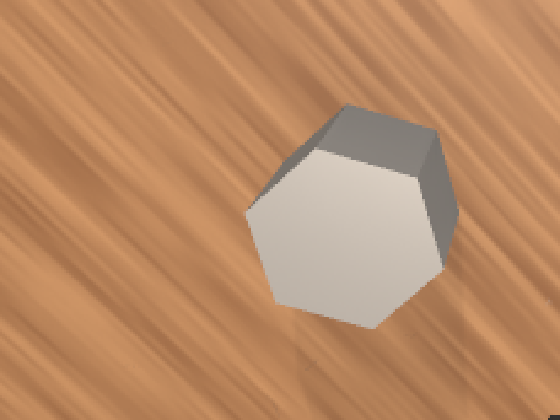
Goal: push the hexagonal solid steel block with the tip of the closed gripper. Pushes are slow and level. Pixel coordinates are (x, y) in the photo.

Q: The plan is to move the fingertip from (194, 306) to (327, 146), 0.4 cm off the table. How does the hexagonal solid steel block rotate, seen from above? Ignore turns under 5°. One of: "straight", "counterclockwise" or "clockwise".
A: clockwise

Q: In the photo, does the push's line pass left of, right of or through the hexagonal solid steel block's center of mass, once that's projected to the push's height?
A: Left of it

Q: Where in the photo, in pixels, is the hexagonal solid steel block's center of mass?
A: (359, 212)
